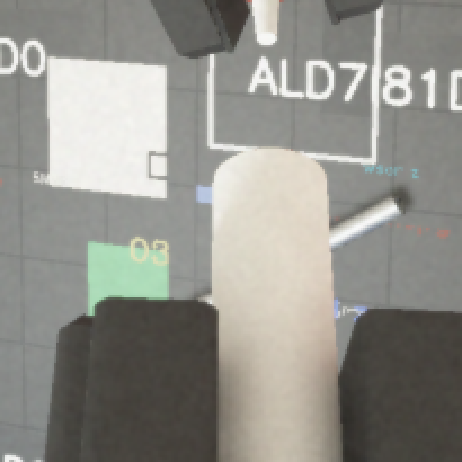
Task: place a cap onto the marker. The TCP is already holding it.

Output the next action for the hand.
It's lined up and straight, so slide it straight on.
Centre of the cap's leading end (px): [269, 179]
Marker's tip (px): [266, 38]
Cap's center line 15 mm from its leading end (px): [272, 328]
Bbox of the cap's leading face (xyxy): [213, 145, 326, 211]
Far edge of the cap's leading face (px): [270, 211]
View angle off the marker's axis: 47°
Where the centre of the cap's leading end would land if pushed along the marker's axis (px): [266, 37]
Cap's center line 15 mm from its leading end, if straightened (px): [273, 328]
